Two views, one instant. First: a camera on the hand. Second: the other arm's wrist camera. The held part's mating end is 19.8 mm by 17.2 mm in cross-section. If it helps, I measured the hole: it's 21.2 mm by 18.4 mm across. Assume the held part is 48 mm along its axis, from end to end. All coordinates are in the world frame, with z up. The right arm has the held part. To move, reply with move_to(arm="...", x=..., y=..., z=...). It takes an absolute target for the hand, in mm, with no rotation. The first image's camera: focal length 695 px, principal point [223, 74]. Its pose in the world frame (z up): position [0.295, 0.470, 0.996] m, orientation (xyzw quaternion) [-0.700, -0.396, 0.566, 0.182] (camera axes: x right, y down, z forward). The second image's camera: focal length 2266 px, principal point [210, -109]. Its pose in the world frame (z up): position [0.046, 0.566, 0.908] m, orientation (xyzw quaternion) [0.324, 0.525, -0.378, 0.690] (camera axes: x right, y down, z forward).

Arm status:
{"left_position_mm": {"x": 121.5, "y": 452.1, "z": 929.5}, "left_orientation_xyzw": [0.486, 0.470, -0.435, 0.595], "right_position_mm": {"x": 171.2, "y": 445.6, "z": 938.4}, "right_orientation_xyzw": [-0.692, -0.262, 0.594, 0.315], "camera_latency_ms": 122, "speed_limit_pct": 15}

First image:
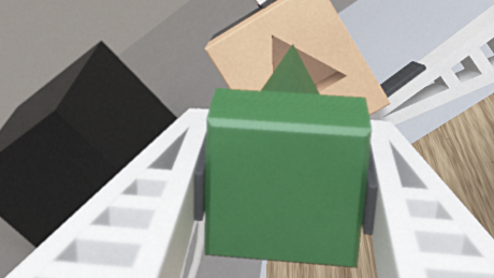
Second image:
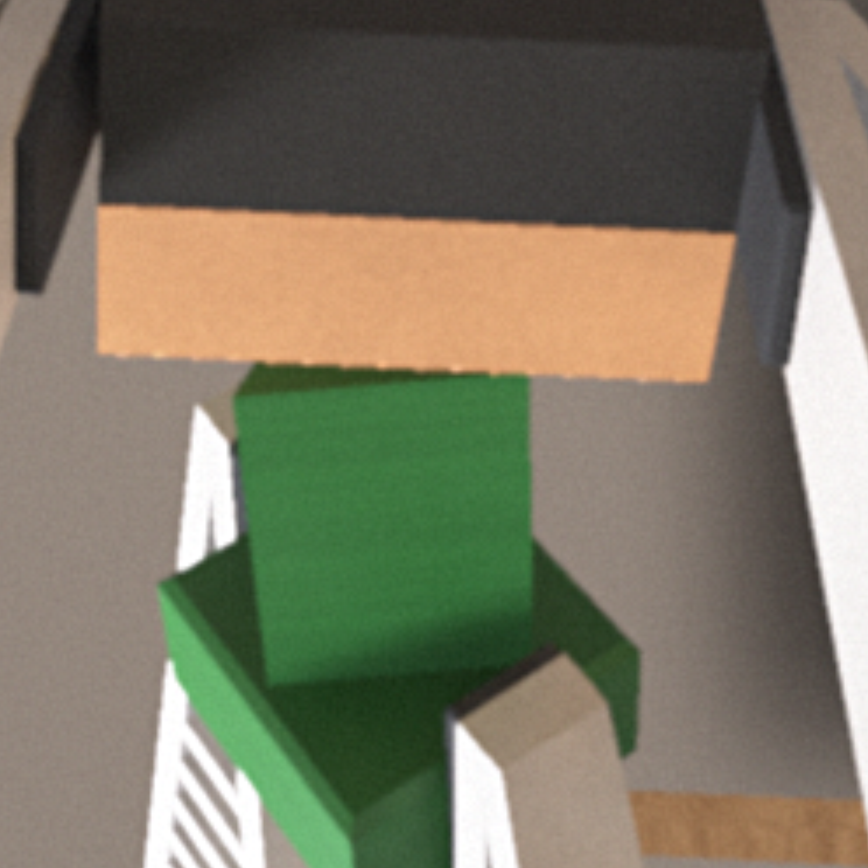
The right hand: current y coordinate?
445.6 mm
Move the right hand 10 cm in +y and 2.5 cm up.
move_to(arm="right", x=171.2, y=545.6, z=963.4)
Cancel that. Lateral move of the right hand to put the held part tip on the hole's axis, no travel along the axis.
move_to(arm="right", x=171.3, y=447.5, z=937.7)
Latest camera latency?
122 ms
